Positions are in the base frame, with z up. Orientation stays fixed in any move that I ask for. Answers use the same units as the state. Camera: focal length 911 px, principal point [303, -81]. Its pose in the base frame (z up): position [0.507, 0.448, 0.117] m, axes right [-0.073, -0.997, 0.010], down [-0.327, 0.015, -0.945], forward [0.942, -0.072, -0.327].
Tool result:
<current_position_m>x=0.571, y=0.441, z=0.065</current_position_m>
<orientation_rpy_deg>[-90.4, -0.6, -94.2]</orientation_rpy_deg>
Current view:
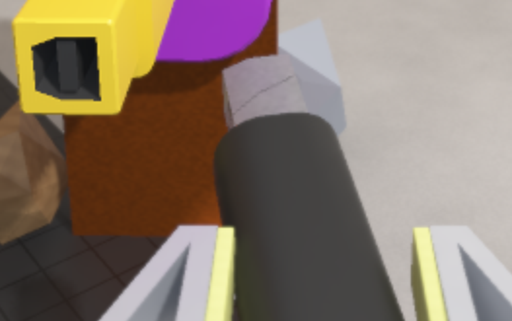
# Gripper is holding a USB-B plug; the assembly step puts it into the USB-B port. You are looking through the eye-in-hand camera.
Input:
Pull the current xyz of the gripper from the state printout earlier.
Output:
x=0.571, y=0.441, z=0.065
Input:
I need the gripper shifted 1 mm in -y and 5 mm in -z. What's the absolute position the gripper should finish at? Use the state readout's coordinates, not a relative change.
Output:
x=0.571, y=0.440, z=0.060
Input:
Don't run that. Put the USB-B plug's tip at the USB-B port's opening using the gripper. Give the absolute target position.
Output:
x=0.576, y=0.463, z=0.065
